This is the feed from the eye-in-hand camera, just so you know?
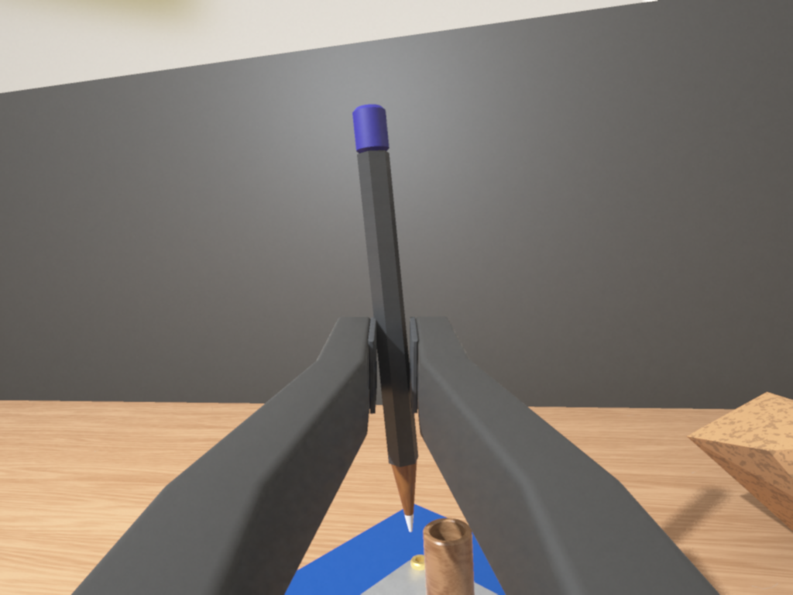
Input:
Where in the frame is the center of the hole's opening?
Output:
(447,530)
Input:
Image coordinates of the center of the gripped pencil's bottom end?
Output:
(410,531)
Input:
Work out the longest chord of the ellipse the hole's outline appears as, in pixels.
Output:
36 px
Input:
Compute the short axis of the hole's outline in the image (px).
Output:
20 px
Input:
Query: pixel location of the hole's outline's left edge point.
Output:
(429,530)
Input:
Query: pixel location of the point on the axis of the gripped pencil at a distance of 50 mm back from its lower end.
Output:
(393,357)
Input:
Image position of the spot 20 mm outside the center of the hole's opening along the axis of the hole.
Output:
(444,460)
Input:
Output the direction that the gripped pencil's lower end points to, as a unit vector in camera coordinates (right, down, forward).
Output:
[0.10, 0.99, 0.09]
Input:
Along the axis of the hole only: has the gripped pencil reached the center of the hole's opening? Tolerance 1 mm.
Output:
Yes
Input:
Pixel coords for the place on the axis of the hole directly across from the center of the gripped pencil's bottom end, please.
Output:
(447,529)
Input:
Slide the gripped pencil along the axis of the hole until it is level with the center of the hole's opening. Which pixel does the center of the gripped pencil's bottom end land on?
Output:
(410,531)
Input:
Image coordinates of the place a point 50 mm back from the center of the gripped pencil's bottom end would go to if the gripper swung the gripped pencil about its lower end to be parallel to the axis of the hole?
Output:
(402,355)
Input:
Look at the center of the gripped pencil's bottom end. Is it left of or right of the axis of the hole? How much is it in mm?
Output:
Left, 10 mm
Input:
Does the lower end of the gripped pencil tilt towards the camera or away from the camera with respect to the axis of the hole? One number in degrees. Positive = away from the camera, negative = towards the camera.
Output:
+2
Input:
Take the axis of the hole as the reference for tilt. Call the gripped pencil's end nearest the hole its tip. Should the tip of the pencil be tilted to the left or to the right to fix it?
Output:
The tip should be tilted to the left.
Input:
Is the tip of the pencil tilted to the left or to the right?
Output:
The tip is tilted to the right.
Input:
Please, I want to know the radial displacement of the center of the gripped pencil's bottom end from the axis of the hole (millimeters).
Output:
10 mm
